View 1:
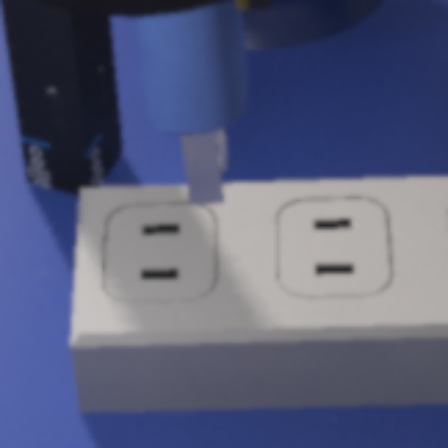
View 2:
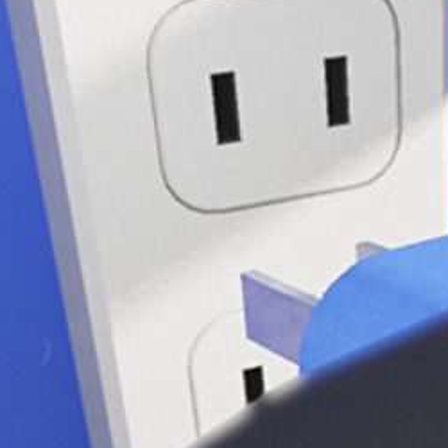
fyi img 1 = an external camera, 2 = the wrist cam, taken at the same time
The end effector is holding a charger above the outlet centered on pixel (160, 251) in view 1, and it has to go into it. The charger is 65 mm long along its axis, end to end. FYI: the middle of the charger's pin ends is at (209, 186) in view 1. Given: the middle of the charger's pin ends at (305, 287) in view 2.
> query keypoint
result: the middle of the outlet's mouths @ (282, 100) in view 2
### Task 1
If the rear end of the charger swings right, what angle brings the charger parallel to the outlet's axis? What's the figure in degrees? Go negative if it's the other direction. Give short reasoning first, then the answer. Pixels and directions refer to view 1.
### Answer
Leading end at (209, 186)
30 mm back along its center line: (192, 39)
If it were straight, that would be at (202, 59)
The difference has a component of 8.3 px left
At about 5.63 px/mm, that's 8.3 / 5.63 = 1.5 mm
Its rear end leans asin(1.5 / 30) = 3° that way, so its leading end points right
Answer: 3

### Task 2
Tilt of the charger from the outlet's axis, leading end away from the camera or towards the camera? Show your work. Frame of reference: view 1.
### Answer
If it were straight, the charger would be seen about 48° from end-on
It's seen about 61° from end-on
Its rear end leans 61 - 48 = 13° away from the camera, so its leading end points towards the camera
Answer: Towards

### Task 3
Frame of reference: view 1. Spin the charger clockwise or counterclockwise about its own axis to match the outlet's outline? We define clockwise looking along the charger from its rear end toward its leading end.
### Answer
Counterclockwise

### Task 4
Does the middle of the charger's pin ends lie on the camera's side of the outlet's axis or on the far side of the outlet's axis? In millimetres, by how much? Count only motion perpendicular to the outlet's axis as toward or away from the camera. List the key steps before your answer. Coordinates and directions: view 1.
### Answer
View 1: leading end at (209, 186), outlet at (160, 251)
View 2: leading end at (305, 287), outlet at (282, 100)
Let g be the gap along the axis, d the offset away from view 1's camera, and s the offset to the right in view 1
s ≈ 10.3 mm
In view 1 it looks 11.4 mm out along the axis: 0.72 g + 0.7 d - 0.01 s = 11.4
In view 2 it looks 13.2 mm across the axis (down is positive): -0.67 d + 0.74 s = 13.2
Solving: g = 24.1 mm, d = -8.3 mm
Answer: Camera's side, 8.3 mm
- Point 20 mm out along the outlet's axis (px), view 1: (154, 176)
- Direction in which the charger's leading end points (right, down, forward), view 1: [0.12, 0.79, 0.61]
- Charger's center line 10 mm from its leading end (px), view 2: (370, 315)
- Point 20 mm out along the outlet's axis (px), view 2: (357, 150)
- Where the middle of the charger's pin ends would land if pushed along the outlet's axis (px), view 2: (224, 208)
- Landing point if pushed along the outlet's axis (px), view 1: (214, 277)
